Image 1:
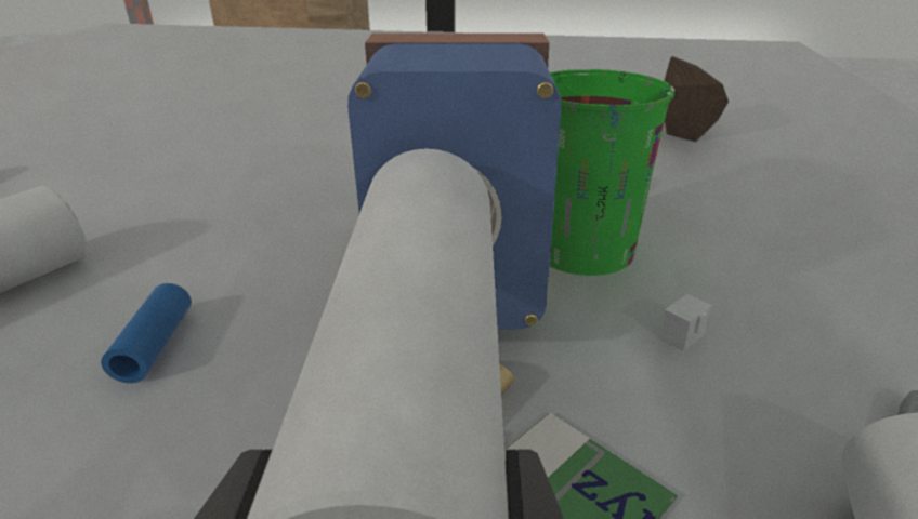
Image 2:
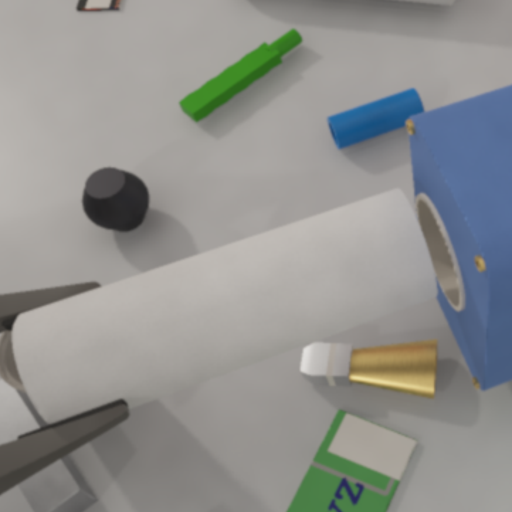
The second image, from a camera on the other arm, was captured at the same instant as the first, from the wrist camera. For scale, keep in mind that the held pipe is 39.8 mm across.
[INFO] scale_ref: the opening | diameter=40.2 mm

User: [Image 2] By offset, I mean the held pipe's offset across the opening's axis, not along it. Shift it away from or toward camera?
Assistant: Away
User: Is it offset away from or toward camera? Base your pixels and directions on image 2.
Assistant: Toward
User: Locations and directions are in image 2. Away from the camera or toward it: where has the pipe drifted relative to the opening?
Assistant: Toward it
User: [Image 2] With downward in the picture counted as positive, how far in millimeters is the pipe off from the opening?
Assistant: -6 mm
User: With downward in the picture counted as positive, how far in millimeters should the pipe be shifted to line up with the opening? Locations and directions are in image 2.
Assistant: +6 mm
